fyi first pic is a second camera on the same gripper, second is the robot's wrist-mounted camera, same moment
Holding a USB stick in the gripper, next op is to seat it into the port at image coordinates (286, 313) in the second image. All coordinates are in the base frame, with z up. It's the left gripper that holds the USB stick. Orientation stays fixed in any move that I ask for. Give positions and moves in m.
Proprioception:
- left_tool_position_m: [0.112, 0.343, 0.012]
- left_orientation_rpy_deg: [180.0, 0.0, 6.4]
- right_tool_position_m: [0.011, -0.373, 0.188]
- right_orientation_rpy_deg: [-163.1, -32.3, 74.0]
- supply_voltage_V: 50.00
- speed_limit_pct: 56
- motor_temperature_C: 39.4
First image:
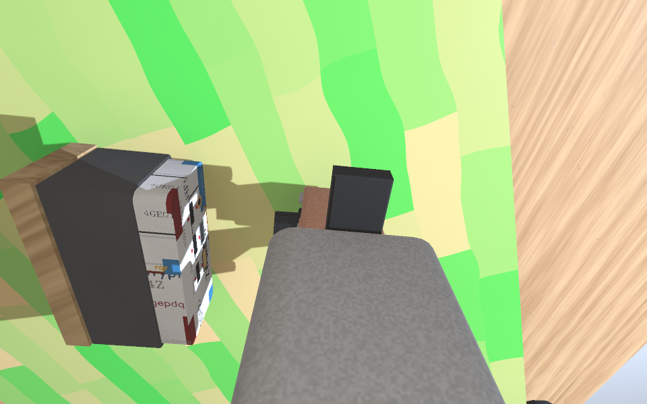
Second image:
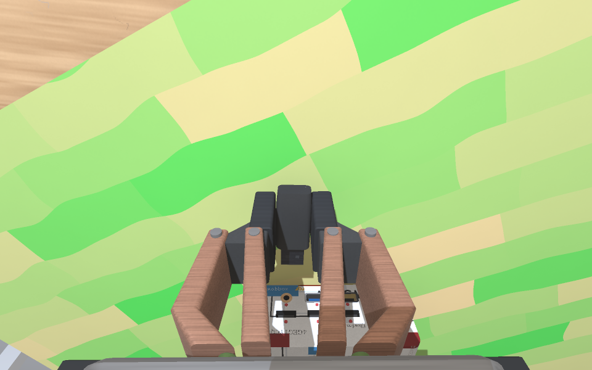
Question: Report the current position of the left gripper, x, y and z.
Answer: [0.112, 0.343, 0.012]

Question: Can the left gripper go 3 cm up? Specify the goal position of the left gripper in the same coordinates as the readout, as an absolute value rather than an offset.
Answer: [0.112, 0.343, 0.042]
